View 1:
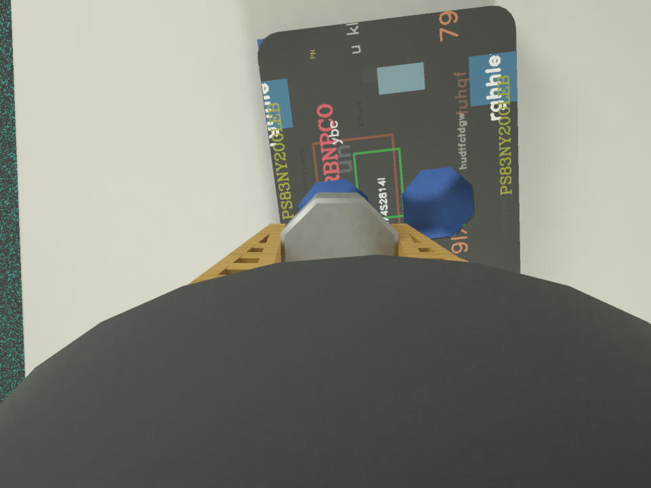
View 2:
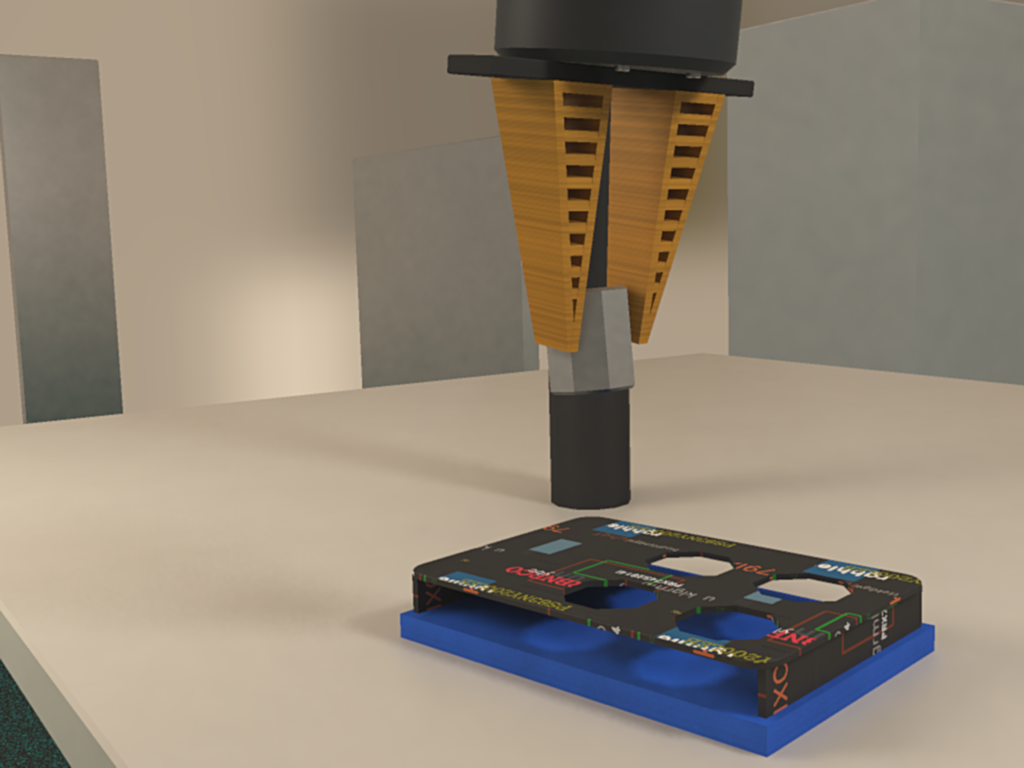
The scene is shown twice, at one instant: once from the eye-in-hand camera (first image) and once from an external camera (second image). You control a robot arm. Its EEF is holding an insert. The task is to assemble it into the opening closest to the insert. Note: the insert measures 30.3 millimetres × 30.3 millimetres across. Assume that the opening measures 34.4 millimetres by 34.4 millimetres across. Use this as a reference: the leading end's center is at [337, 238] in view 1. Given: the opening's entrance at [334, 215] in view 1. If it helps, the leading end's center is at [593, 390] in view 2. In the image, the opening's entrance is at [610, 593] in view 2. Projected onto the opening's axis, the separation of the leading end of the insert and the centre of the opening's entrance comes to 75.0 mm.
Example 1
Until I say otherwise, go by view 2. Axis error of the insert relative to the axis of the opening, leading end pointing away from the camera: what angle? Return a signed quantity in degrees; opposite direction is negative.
-3.3
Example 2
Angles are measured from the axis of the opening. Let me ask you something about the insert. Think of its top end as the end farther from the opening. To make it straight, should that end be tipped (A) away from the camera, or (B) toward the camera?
B
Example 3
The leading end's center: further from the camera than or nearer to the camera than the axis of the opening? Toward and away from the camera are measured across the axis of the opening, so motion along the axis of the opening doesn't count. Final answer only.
Further
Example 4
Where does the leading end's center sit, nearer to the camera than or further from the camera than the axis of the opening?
Further
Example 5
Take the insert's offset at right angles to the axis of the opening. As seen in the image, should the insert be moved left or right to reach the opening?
Right
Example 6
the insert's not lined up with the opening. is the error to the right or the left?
to the left
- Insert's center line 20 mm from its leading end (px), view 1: [338, 247]
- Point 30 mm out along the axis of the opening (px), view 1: [336, 228]
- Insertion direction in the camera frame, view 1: [0.00, -0.24, 0.97]
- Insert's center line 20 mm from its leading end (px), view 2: [588, 335]
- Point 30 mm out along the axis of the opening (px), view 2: [609, 514]
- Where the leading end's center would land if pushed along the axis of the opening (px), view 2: [597, 590]
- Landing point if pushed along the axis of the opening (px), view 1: [333, 203]
